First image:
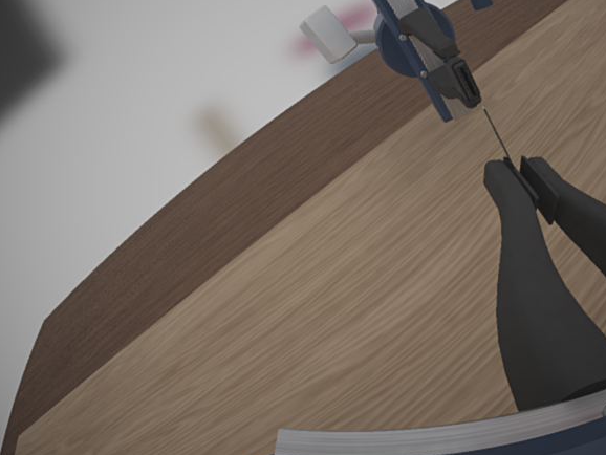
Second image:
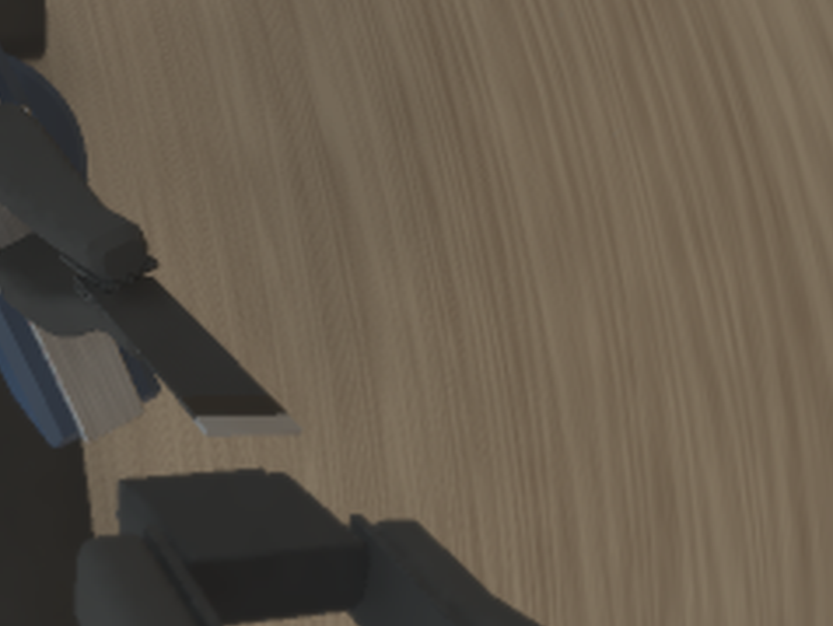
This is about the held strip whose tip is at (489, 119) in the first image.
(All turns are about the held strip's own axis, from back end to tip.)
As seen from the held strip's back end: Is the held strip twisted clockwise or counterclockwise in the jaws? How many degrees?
27.9° counterclockwise

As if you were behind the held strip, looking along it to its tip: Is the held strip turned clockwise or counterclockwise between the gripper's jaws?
counterclockwise

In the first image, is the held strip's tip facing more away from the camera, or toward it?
away
